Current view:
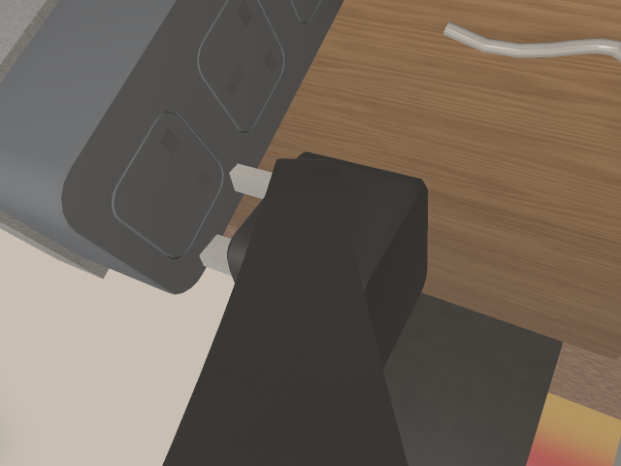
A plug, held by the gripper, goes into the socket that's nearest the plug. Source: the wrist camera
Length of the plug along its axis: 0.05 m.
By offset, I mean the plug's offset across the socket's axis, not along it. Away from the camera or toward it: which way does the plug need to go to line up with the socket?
away
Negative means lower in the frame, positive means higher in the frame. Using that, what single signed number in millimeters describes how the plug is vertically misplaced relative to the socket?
-6.6 mm
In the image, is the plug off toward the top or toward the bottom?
Bottom
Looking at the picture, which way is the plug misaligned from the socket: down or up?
Down
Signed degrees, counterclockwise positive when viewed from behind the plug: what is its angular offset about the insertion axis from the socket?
-19
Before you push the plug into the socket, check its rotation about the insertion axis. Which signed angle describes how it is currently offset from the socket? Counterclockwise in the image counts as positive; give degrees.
-19°
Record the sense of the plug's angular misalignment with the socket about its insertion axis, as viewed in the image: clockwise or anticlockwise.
clockwise
